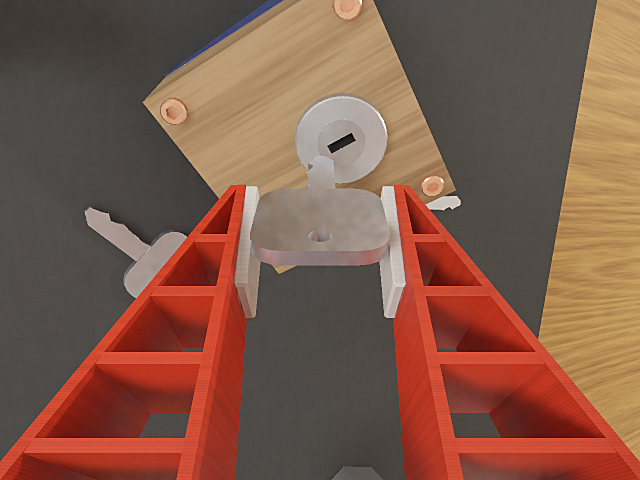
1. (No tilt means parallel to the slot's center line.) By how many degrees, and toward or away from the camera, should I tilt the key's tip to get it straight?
4 degrees, toward the camera.
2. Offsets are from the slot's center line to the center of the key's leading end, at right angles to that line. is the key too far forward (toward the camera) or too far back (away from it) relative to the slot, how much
too far back, 1.1 mm
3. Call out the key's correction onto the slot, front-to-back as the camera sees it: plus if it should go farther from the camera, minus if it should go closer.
-1.1 mm
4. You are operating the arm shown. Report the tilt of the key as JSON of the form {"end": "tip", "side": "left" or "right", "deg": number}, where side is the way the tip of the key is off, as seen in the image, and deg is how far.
{"end": "tip", "side": "right", "deg": 2}
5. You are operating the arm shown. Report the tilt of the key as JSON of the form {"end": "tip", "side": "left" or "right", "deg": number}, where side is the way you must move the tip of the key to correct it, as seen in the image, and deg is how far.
{"end": "tip", "side": "left", "deg": 2}
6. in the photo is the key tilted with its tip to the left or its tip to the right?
right
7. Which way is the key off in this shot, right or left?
It's off to the left.
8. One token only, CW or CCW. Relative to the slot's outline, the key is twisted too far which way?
CW
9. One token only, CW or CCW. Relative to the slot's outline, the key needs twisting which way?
CCW
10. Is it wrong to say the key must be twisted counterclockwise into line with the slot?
No
